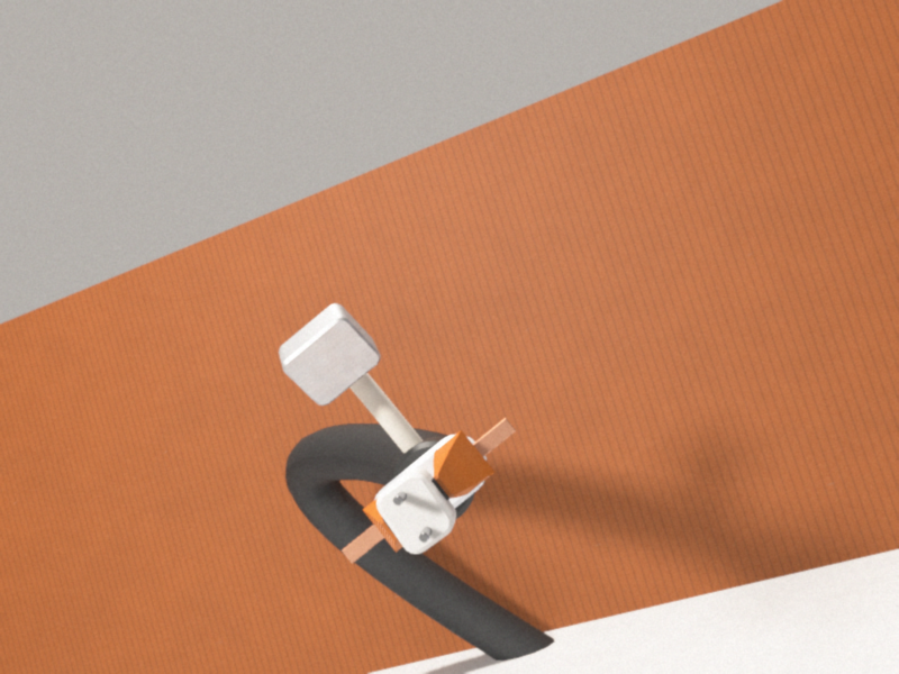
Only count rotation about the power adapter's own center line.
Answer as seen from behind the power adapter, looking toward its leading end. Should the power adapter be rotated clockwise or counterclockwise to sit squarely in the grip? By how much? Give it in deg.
Clockwise, 3°
